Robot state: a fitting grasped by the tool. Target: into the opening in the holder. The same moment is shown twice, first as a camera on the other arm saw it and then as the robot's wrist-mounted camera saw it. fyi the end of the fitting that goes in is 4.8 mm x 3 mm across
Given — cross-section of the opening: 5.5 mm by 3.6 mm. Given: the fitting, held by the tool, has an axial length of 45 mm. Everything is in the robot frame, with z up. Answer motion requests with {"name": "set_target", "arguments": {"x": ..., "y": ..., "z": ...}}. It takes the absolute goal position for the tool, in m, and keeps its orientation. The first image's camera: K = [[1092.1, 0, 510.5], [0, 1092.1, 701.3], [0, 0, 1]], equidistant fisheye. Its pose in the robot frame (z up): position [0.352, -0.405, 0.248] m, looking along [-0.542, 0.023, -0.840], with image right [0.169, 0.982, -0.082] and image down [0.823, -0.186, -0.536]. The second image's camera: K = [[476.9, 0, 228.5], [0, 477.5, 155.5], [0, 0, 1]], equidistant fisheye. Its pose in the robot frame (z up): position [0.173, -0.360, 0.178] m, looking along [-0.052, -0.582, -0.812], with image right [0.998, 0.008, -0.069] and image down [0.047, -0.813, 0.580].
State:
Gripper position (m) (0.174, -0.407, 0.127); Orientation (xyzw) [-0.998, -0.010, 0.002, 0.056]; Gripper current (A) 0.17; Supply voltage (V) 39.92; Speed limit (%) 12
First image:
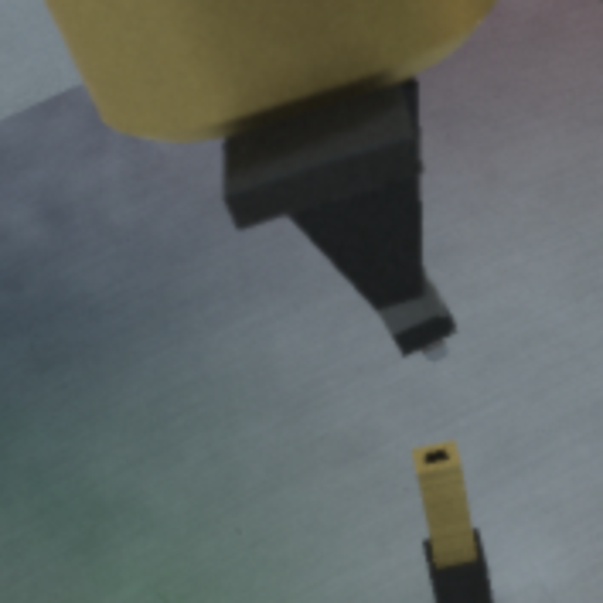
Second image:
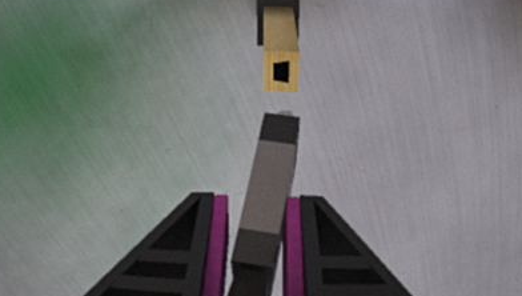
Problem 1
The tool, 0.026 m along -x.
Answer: {"name": "set_target", "arguments": {"x": 0.148, "y": -0.407, "z": 0.127}}
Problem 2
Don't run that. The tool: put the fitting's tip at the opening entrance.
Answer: {"name": "set_target", "arguments": {"x": 0.174, "y": -0.412, "z": 0.100}}
